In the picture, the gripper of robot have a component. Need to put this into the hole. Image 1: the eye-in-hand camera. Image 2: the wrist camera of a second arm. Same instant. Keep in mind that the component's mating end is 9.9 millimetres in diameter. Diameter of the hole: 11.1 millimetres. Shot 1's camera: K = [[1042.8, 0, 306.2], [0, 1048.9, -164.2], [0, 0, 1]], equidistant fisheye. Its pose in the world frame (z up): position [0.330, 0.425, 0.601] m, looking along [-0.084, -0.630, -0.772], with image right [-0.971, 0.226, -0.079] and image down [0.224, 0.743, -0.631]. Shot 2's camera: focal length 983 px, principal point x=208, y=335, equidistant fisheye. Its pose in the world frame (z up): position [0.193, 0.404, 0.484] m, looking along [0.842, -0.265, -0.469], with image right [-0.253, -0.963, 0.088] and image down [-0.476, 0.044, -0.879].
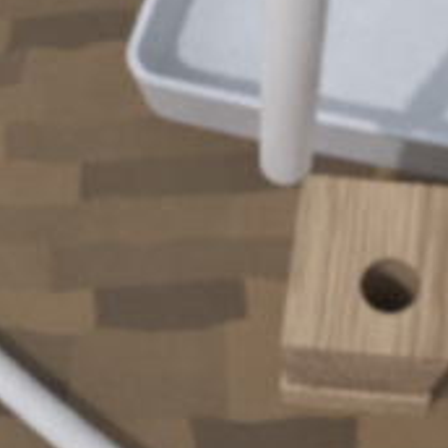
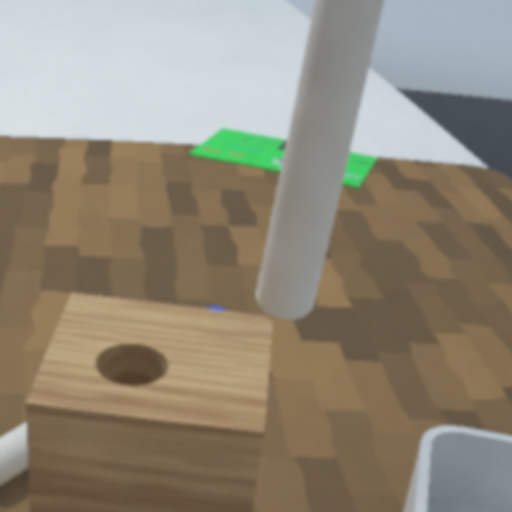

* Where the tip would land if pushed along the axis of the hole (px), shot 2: x=283, y=306
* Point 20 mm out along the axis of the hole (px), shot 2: x=137, y=246
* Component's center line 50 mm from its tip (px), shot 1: x=293, y=27

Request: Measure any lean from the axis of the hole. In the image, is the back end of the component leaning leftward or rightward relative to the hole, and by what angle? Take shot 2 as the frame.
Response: Rightward, 4°

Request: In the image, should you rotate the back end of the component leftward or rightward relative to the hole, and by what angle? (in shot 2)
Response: Leftward, 4°
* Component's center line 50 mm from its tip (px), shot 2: x=345, y=19
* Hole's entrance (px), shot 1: x=389, y=285
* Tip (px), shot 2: x=283, y=304
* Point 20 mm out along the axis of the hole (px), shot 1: x=398, y=256

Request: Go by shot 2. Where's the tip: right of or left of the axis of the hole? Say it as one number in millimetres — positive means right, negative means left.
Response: +23

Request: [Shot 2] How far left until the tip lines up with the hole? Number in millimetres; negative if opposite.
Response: +23

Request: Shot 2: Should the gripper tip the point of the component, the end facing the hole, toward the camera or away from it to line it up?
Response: Toward the camera

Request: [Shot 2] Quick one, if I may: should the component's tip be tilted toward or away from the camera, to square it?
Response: Toward

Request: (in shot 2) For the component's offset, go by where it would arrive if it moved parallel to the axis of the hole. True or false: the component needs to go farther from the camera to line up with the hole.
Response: False

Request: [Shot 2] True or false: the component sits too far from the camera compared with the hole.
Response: True
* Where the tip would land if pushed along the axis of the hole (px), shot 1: x=285, y=163
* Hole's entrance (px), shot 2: x=131, y=363
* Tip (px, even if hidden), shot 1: x=285, y=163
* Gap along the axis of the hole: 0 mm

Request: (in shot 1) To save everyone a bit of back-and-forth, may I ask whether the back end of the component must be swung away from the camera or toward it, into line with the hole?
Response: Toward

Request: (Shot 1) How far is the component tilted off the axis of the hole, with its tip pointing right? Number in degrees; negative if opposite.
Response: -2

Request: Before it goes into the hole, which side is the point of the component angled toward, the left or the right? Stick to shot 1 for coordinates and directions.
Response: It's angled toward the left.
